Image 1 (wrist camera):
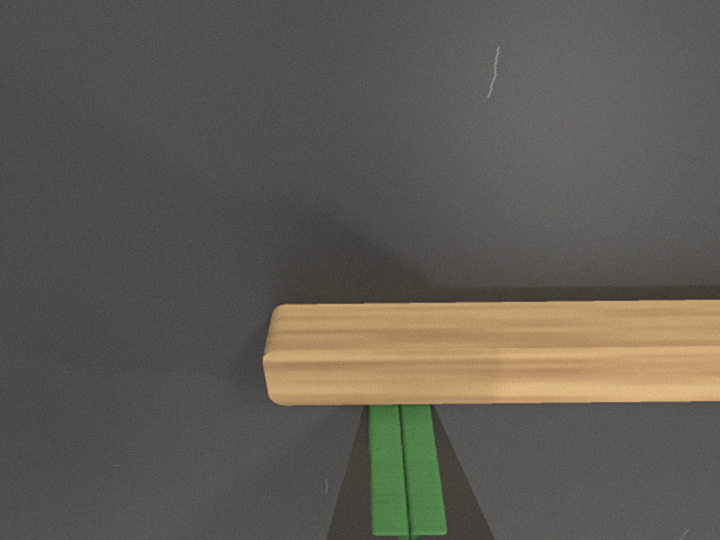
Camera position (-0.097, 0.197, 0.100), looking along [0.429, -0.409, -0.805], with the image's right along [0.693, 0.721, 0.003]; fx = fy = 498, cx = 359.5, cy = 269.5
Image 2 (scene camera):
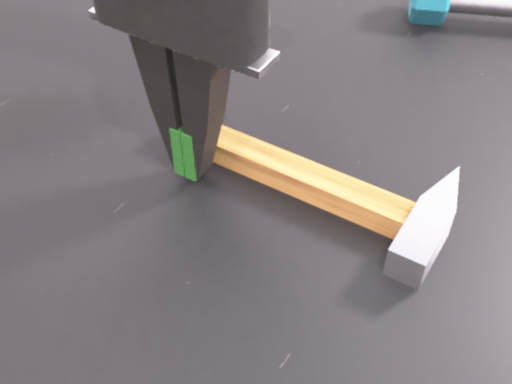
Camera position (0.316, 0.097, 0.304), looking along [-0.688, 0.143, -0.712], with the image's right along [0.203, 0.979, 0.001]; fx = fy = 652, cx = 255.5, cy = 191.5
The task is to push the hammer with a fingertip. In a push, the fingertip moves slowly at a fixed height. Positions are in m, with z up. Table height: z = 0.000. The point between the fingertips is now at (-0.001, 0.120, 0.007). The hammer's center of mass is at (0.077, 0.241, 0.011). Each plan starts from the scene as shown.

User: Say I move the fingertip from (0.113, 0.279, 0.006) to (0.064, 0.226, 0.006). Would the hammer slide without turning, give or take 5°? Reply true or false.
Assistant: true

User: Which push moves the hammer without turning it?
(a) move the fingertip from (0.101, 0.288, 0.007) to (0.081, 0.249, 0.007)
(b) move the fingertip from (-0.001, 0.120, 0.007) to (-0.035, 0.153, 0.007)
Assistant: (a)

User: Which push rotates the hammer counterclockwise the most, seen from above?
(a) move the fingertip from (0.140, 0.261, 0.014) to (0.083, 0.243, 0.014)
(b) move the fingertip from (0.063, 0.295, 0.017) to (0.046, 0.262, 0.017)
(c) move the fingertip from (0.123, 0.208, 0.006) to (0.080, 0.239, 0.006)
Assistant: (b)

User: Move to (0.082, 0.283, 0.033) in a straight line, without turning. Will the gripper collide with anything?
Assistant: Yes

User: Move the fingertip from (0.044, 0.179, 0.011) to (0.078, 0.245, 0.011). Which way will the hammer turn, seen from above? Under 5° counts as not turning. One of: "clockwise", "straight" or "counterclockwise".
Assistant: clockwise

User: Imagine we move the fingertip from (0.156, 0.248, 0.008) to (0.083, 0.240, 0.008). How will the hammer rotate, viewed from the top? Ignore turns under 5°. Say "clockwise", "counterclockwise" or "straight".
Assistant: clockwise
